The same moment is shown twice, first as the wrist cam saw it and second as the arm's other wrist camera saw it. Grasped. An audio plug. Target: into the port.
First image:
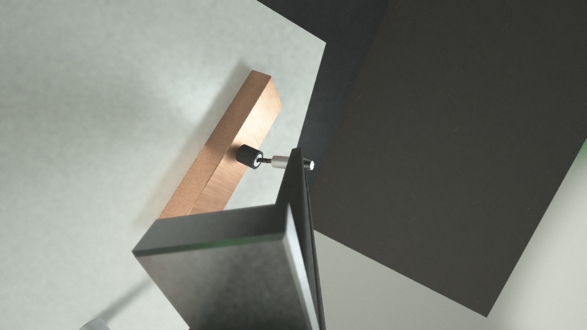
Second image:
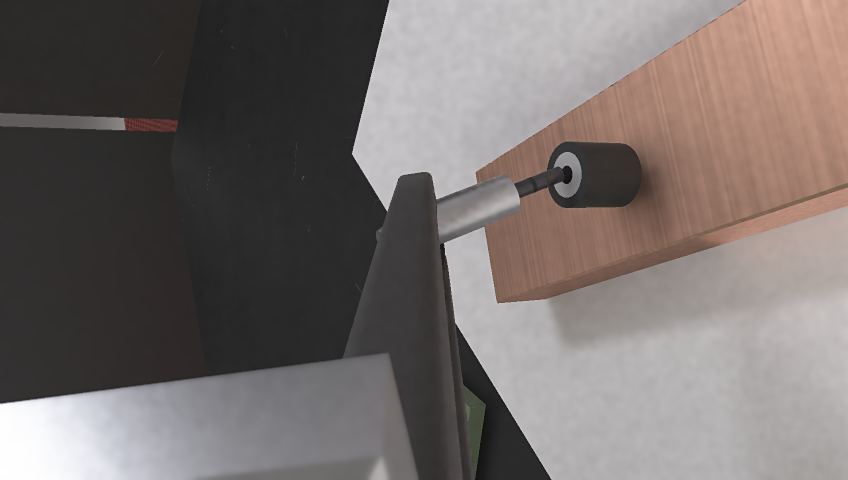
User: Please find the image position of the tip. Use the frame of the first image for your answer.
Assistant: [259, 159]
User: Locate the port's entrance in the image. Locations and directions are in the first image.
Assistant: [257, 160]
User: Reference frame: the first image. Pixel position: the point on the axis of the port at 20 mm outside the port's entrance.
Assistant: [280, 170]
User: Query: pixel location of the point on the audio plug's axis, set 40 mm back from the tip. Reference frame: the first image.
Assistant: [306, 164]
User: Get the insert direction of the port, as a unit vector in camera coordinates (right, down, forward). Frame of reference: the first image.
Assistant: [-0.88, -0.39, 0.26]
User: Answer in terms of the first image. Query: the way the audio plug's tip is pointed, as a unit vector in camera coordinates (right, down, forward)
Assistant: [-0.88, -0.10, 0.46]
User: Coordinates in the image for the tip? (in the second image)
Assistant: [561, 173]
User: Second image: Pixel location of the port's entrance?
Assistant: [566, 174]
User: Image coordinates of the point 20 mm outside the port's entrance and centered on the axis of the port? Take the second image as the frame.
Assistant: [490, 174]
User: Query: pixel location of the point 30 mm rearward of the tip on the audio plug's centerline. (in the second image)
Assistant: [444, 219]
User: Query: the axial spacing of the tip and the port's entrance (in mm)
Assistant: 0.6 mm
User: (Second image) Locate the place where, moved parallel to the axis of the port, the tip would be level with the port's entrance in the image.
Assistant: [563, 173]
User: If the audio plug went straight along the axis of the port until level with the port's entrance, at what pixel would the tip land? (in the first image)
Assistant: [258, 159]
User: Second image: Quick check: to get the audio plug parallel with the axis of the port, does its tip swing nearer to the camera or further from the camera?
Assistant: further
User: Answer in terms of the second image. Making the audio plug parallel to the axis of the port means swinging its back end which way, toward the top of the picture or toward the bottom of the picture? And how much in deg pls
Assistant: up, 19.3 degrees
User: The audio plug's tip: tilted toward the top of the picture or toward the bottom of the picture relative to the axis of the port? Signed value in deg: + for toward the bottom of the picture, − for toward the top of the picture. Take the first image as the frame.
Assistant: +14.7
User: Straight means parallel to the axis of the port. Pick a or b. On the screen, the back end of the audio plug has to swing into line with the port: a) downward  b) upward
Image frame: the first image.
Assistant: a
